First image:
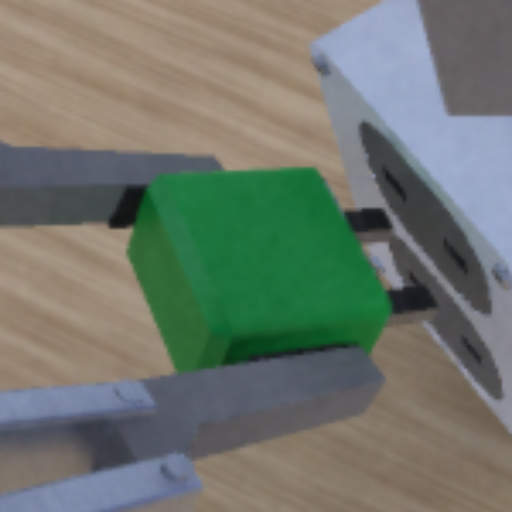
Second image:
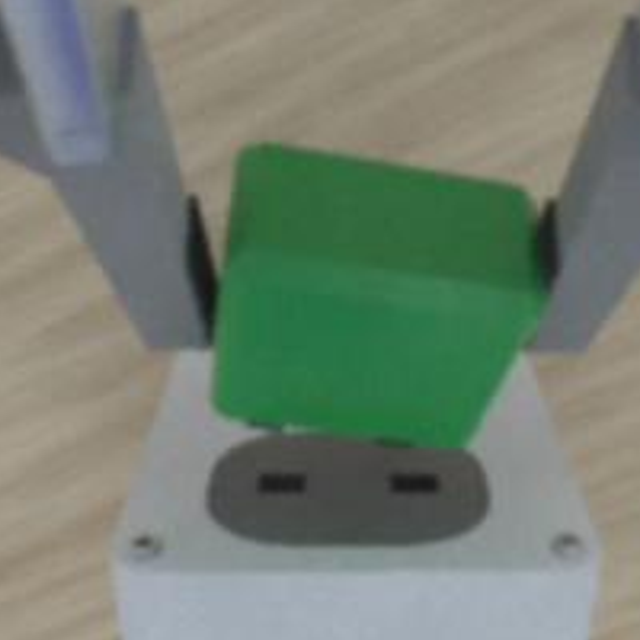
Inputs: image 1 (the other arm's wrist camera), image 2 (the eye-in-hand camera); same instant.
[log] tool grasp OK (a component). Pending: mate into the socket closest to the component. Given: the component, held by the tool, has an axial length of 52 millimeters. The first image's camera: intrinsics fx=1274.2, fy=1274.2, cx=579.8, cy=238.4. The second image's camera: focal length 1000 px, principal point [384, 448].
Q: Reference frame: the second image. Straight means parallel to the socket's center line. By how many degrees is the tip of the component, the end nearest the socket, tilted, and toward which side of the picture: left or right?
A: 9° to the left

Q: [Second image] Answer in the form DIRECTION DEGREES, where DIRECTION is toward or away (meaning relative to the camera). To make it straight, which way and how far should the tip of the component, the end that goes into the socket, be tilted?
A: toward 31

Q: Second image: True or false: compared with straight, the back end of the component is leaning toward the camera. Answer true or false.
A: true

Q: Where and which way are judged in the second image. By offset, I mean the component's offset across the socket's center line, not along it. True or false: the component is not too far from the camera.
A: False

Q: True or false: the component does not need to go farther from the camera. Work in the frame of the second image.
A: True

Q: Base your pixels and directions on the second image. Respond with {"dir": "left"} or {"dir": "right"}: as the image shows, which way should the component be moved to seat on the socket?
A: {"dir": "right"}
